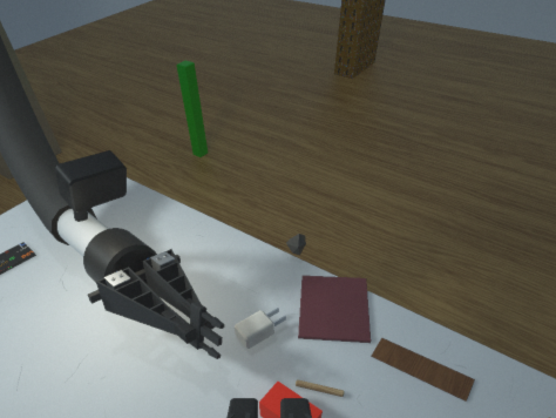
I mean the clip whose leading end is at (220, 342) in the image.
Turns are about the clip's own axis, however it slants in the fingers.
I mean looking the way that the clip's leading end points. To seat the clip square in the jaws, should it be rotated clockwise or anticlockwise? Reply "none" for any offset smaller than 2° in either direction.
clockwise

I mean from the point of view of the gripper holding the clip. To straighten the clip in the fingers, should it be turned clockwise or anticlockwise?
clockwise

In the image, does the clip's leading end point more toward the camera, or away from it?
toward

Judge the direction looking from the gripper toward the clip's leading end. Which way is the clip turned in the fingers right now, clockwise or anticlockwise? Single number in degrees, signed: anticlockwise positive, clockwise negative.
16
